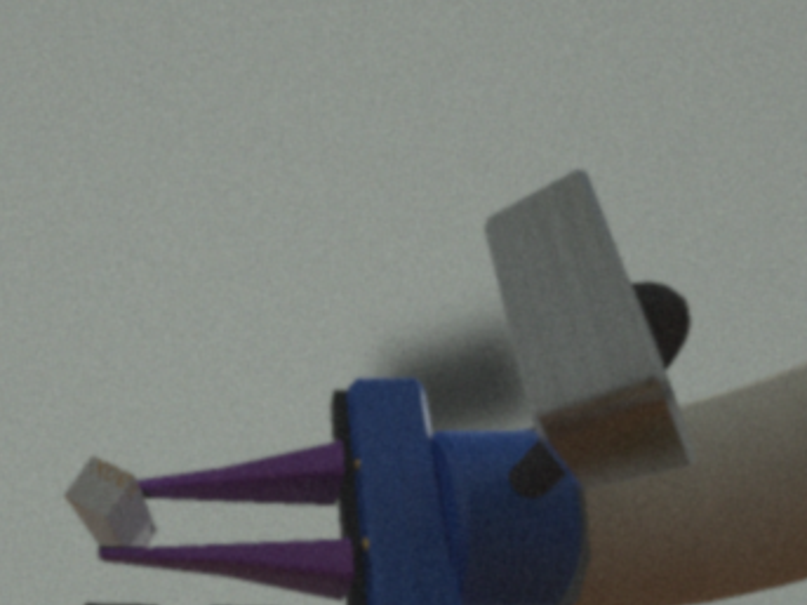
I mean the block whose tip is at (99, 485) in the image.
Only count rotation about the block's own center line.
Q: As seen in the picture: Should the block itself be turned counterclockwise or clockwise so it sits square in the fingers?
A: counterclockwise
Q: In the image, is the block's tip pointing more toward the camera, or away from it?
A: toward
